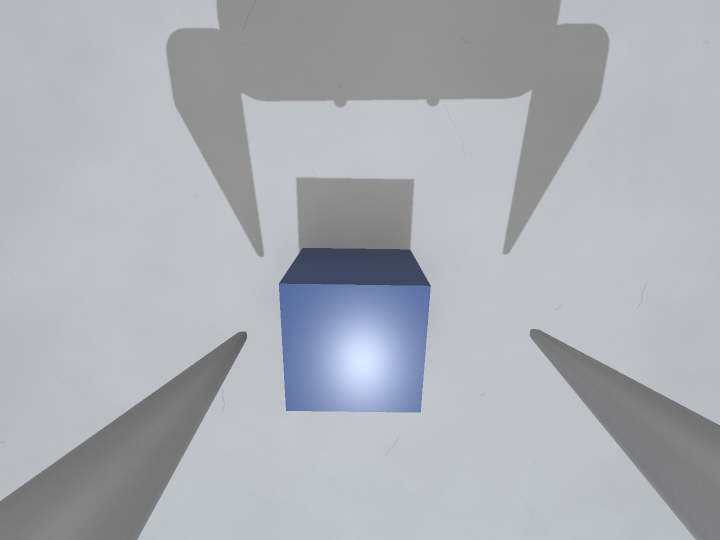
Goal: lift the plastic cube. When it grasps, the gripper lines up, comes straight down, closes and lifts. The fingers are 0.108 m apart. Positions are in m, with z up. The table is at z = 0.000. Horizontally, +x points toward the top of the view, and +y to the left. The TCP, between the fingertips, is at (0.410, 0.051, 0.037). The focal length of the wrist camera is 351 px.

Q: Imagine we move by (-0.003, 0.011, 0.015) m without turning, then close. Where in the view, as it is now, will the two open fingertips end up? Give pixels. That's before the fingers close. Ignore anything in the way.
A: (201, 364) and (516, 362)

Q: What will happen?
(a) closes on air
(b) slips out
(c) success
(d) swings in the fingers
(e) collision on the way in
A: a
